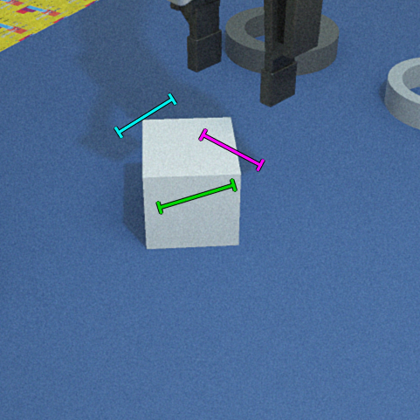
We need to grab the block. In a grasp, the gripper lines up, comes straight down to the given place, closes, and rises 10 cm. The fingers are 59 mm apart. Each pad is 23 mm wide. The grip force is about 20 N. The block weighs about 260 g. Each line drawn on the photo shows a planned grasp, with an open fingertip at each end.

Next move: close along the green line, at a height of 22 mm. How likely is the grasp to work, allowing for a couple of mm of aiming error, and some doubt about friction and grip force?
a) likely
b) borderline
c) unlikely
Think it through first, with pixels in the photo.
Open fingertips: (159, 207) and (233, 185)
Way in: a finger hits the block at (149, 154).
Answer: c
